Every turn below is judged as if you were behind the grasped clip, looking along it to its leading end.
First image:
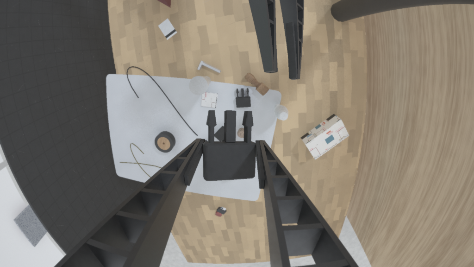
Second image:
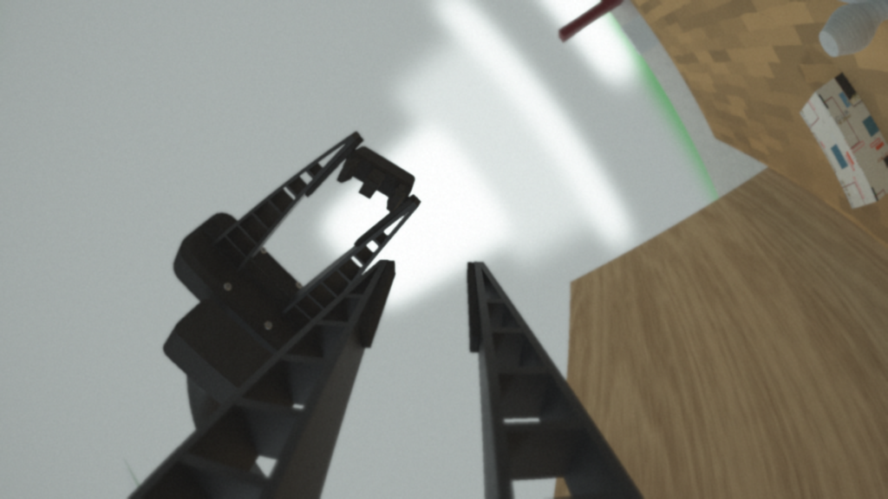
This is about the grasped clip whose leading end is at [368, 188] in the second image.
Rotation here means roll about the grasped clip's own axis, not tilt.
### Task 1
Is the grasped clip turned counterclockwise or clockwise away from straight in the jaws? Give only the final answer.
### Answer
clockwise
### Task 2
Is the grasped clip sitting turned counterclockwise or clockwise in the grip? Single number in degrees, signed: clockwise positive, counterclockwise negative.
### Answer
+17
